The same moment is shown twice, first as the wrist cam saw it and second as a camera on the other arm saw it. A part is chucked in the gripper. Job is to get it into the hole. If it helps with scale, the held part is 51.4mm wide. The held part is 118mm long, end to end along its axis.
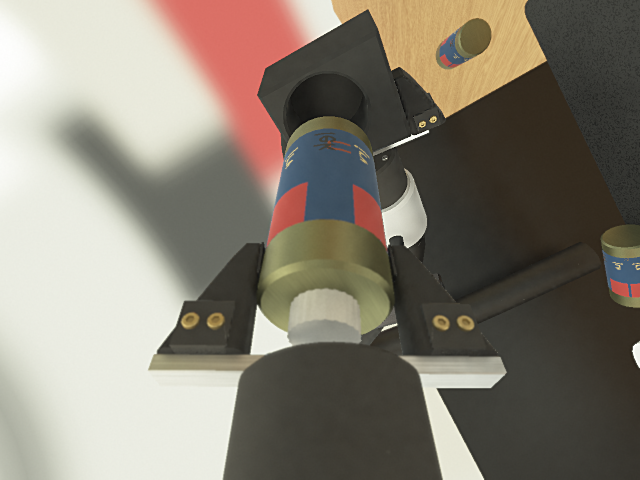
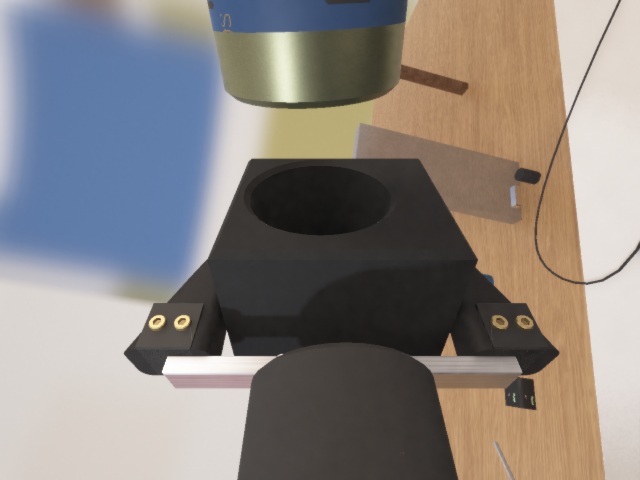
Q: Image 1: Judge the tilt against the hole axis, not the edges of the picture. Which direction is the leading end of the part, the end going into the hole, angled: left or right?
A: right
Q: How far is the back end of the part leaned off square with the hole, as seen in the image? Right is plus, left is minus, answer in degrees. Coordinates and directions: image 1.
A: -2°
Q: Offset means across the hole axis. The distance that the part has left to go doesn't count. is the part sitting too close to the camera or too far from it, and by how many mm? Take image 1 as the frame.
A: too far from the camera, 6.0 mm
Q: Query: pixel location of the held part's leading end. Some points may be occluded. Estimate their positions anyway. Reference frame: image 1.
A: (328, 157)
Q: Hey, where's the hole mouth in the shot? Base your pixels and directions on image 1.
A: (327, 118)
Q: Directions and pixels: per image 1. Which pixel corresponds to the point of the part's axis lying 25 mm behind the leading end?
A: (328, 181)
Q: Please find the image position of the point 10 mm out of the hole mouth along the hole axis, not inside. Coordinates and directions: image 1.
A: (327, 125)
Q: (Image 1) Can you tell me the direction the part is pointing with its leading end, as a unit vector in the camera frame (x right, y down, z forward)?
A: [0.03, -0.72, 0.69]
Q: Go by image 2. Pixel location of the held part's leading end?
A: (312, 87)
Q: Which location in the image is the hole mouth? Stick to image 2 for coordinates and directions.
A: (320, 190)
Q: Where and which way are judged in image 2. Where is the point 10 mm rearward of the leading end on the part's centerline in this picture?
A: (310, 49)
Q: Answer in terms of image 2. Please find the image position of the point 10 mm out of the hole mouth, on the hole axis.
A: (320, 166)
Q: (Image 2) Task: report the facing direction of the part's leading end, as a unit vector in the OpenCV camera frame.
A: [0.04, 0.80, 0.60]
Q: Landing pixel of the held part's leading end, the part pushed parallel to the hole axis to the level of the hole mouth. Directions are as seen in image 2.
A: (313, 197)
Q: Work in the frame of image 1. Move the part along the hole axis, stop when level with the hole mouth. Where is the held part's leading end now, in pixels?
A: (327, 127)
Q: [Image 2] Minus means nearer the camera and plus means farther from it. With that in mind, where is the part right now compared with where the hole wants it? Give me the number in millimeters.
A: -5.4 mm
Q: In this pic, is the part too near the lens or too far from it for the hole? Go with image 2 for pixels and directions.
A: Too near
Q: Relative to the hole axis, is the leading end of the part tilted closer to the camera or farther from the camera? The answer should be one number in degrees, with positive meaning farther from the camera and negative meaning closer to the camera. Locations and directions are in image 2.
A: -1
